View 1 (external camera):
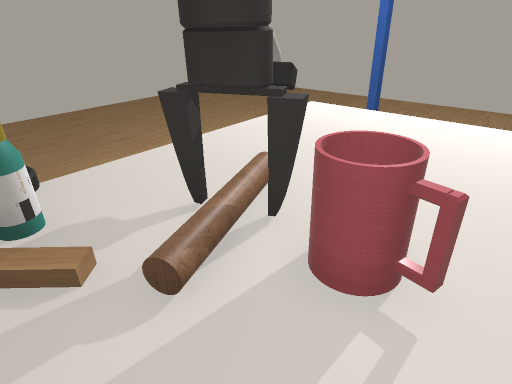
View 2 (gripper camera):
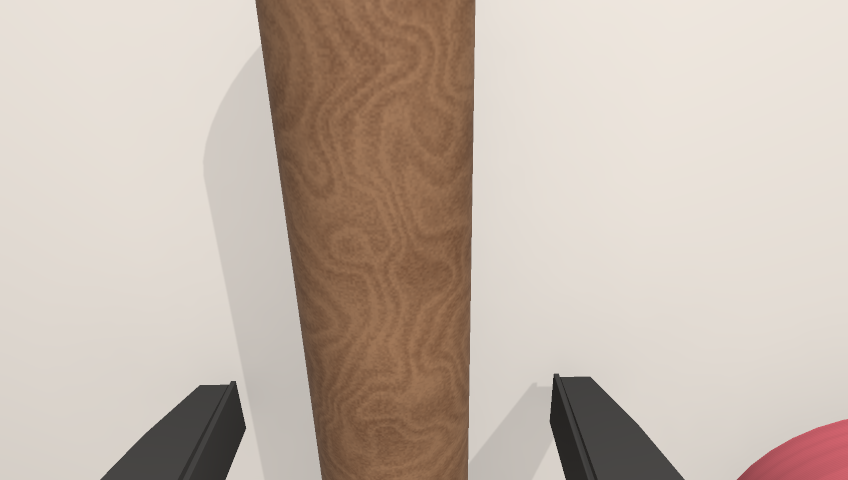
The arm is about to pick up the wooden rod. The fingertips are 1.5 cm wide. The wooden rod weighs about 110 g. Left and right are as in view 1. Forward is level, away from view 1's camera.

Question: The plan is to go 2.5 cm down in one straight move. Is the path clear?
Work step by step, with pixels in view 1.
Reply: Path of the gripper's tip: (236, 206) to (237, 227)
Height above the table: 0.4 cm to -2.1 cm
After 0.4 cm, a finger hits the table at (207, 201).
Answer: No.
